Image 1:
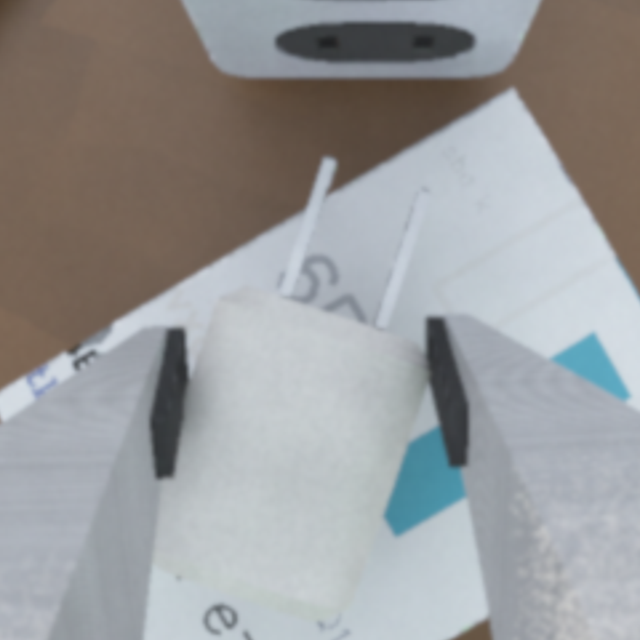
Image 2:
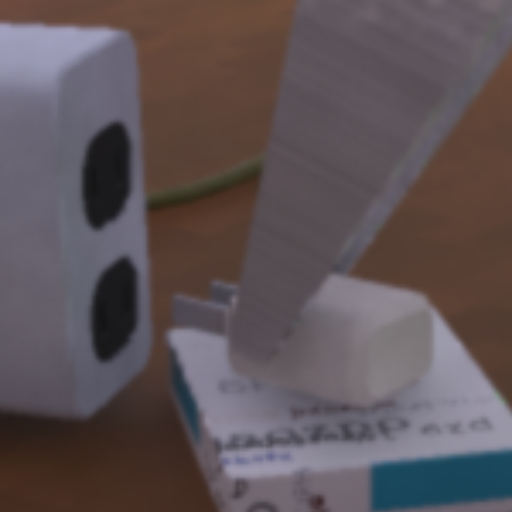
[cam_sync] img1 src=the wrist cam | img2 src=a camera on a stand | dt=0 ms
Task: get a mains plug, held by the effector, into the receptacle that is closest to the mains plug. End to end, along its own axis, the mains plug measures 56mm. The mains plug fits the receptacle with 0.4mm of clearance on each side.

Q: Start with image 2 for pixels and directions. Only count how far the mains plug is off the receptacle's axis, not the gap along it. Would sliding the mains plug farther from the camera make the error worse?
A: No

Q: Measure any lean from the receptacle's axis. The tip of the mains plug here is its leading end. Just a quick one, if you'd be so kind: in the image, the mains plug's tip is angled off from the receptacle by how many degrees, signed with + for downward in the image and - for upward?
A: -7°

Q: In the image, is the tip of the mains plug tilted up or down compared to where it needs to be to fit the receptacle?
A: up

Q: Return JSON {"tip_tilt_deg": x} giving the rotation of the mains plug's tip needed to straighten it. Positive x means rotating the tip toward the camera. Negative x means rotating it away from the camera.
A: {"tip_tilt_deg": 17}

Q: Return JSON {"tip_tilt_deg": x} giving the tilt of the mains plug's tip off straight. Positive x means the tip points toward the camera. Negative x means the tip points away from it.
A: {"tip_tilt_deg": -17}

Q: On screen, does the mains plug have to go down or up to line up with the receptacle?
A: Down

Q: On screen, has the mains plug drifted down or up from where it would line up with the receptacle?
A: Up

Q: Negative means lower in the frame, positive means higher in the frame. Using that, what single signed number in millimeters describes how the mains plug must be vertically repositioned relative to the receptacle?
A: -3.2 mm
